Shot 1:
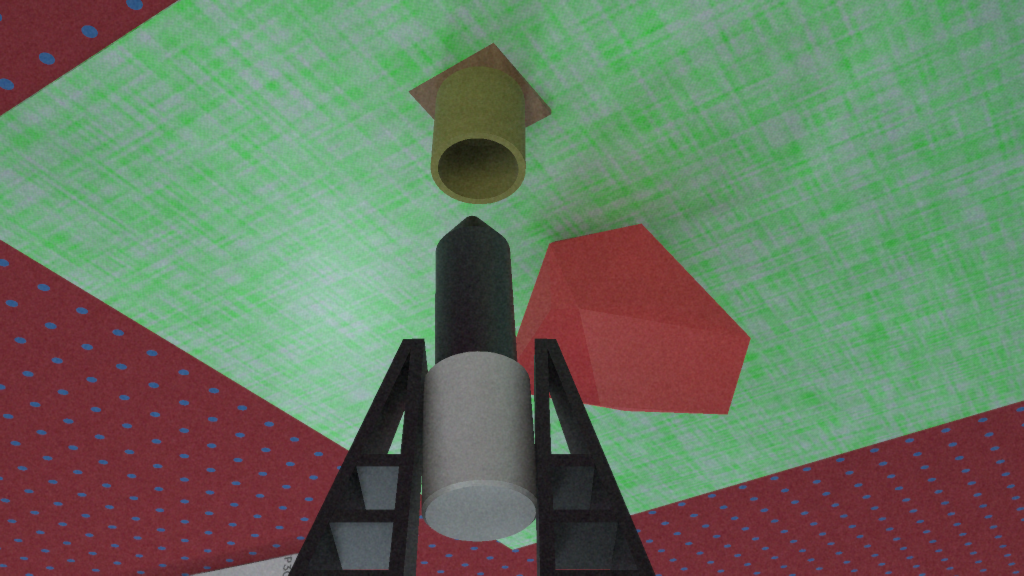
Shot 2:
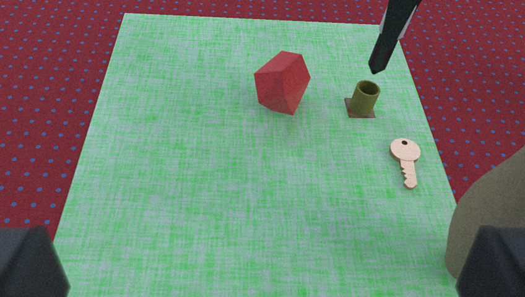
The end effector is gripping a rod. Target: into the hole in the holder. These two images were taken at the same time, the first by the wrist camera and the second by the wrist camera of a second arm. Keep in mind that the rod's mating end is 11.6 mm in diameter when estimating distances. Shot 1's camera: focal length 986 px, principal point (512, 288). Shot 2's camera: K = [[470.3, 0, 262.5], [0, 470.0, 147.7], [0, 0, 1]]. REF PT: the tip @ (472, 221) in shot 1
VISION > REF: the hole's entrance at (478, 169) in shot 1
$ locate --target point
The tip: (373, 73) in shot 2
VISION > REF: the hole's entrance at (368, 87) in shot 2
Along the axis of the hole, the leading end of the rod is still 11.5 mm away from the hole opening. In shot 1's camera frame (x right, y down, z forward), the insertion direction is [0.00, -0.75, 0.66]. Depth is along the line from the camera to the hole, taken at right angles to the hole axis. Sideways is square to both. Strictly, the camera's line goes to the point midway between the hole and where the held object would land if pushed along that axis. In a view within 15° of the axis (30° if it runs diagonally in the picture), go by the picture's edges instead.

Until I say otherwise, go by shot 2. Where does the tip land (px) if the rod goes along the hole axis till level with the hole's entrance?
(367, 86)
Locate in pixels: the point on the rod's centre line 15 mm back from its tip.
(381, 54)
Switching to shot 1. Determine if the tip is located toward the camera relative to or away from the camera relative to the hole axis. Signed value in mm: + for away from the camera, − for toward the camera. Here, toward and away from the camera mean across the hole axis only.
0.9
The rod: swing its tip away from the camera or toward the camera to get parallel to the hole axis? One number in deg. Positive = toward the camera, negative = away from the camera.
1
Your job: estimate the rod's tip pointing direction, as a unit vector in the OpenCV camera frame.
[-0.05, -0.74, 0.67]
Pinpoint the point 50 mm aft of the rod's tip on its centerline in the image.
(480, 497)
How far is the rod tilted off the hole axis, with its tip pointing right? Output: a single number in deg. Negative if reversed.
-3
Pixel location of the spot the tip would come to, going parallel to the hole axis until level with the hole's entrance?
(473, 173)
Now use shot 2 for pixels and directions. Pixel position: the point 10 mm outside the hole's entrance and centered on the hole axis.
(373, 76)
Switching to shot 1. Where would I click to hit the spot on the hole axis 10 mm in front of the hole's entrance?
(476, 211)
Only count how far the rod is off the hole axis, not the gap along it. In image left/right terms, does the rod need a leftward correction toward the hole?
No
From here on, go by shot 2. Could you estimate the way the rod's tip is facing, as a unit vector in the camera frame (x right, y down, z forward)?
[-0.13, 0.62, 0.77]
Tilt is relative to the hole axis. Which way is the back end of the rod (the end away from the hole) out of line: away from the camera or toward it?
Toward it
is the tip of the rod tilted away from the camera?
yes
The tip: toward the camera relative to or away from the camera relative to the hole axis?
away
